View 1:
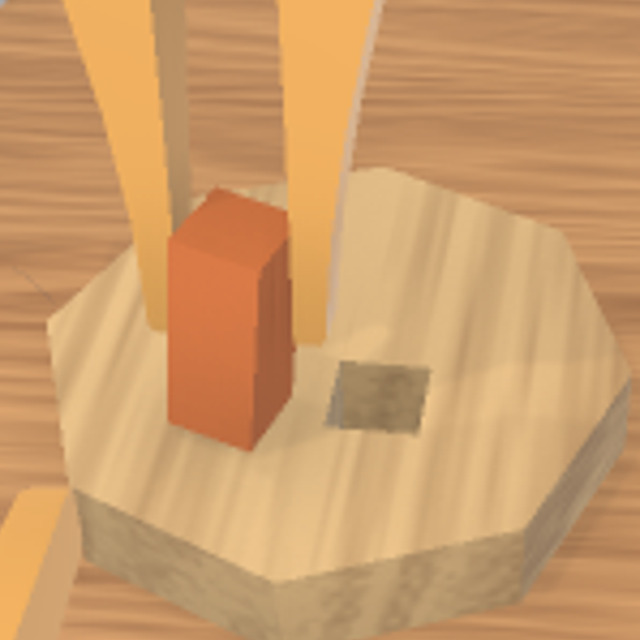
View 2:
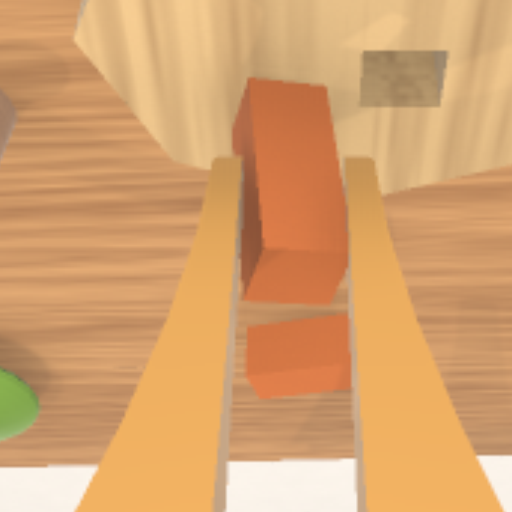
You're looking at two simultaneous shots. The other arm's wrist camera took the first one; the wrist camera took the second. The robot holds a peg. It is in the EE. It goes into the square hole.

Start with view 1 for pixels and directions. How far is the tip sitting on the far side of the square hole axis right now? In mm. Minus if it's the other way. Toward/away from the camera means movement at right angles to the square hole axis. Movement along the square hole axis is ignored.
-0.7

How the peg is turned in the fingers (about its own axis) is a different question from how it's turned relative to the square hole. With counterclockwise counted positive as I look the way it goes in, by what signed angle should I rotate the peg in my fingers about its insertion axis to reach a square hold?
14.5°

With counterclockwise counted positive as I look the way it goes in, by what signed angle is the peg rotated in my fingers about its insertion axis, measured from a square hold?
-14.5°

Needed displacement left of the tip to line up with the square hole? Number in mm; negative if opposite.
-19.4

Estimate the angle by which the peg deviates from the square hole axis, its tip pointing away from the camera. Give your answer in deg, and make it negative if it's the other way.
-1.3

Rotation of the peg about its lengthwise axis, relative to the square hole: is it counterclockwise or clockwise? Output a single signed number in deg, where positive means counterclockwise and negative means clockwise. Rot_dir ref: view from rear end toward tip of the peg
-14.6

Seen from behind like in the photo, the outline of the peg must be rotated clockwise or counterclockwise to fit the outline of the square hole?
counterclockwise

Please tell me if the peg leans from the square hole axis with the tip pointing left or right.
Left

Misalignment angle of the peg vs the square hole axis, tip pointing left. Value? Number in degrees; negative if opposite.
6.3
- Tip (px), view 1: (230, 408)
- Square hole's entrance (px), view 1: (378, 397)
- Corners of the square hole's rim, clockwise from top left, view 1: (340, 360), (431, 368), (418, 435), (323, 427)
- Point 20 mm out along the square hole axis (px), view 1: (374, 285)
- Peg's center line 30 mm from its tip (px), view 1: (236, 228)
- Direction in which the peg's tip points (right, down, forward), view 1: [-0.13, 0.77, 0.62]
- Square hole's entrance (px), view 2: (402, 79)
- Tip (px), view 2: (278, 108)
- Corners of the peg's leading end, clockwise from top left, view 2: (248, 77), (326, 85), (306, 138), (231, 131)
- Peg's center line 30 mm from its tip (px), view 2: (297, 277)
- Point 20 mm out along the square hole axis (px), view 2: (412, 190)
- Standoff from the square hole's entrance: 1.1 mm
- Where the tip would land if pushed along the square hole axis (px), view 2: (278, 103)
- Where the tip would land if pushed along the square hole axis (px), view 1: (231, 414)
